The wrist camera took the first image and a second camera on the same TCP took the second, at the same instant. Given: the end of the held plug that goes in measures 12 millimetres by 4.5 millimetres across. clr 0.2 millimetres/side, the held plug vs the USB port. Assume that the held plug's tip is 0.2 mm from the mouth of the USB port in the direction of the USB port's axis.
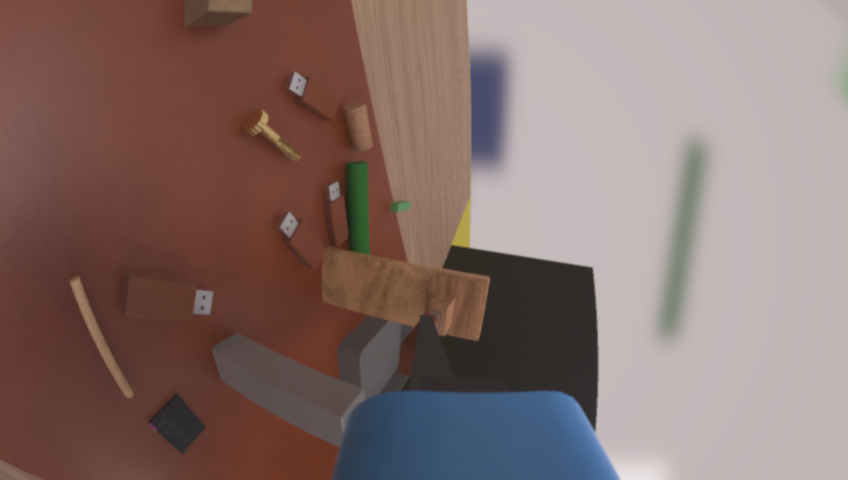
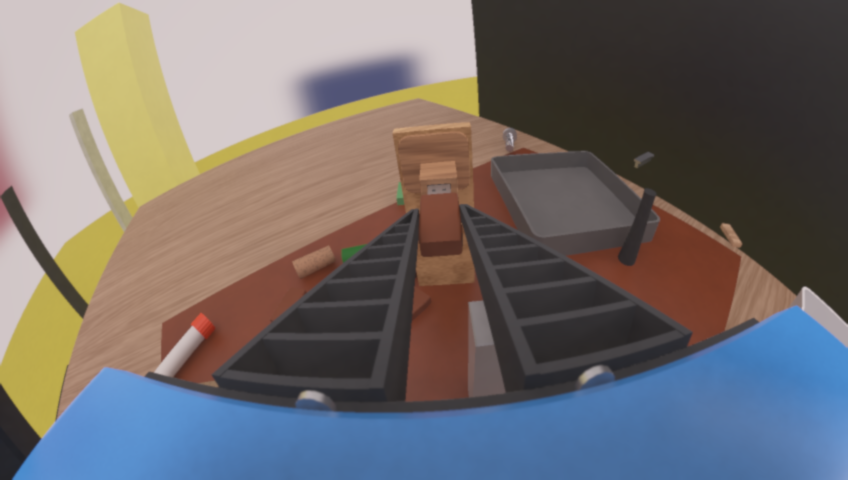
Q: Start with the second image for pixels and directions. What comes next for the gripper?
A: It's lined up and straight, so slide it straight in.

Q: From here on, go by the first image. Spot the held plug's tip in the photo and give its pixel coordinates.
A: (436, 320)

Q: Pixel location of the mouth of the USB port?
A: (436, 320)

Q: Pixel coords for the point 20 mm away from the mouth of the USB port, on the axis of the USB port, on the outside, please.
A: (426, 334)

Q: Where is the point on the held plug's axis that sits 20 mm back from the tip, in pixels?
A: (425, 335)

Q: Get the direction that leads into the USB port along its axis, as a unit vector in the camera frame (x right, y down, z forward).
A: [0.31, -0.16, 0.94]

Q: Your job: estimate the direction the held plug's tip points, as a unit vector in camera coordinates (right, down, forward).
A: [0.32, -0.16, 0.94]

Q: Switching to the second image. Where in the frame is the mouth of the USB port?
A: (439, 188)

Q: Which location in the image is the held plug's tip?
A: (439, 188)

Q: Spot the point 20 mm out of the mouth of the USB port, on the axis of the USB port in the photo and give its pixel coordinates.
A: (439, 209)

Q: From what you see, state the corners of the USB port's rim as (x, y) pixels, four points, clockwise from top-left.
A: (426, 185), (450, 183), (451, 191), (427, 193)

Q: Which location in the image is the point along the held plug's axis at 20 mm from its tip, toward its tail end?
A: (439, 209)

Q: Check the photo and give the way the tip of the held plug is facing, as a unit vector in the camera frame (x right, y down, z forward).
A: [0.02, -0.64, 0.77]

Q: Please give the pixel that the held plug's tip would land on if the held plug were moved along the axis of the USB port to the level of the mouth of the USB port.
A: (439, 188)

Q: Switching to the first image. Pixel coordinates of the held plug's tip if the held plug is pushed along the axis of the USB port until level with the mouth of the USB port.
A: (436, 320)
